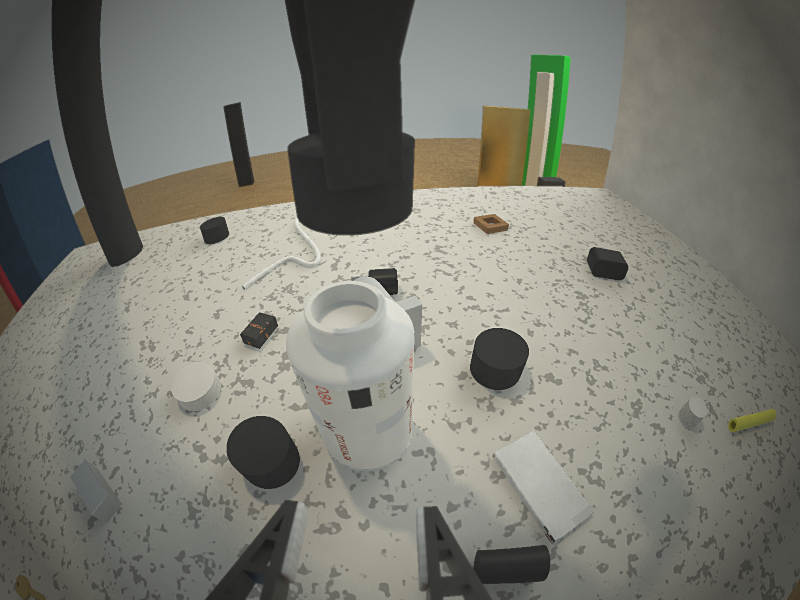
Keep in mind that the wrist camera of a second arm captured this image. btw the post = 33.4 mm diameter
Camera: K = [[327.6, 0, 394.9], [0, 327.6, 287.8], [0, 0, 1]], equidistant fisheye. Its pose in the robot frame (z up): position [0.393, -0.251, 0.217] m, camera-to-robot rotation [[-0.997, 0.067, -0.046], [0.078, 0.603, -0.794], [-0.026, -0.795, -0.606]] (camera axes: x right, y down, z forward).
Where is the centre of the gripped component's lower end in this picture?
[354, 207]

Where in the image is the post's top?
[344, 304]

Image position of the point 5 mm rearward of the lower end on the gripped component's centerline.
[353, 193]

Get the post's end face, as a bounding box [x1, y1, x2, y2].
[305, 281, 384, 333]

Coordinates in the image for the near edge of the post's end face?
[347, 332]

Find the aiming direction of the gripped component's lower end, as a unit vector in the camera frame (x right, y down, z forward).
[-0.01, 0.78, 0.63]

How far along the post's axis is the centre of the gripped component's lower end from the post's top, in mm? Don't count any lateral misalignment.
39.5 mm

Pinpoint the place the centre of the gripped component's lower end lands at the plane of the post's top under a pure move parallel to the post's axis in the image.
[363, 299]

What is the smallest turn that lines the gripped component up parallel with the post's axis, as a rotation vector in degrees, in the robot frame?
[2, 2, 0]

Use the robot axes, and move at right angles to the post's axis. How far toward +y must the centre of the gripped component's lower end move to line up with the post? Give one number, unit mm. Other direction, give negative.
2.7

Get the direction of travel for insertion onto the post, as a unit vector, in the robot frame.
[0.00, 0.00, -1.00]

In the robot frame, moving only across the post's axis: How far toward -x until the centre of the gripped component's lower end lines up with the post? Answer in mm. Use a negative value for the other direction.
-7.7

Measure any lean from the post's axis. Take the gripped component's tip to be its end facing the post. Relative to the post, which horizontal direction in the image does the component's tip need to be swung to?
Right

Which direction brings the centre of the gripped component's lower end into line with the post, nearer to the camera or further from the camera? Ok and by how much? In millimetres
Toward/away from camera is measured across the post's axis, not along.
1.8 mm nearer

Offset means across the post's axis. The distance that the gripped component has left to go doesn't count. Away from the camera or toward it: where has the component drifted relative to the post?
Away from it

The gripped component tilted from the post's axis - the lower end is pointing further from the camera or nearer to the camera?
further
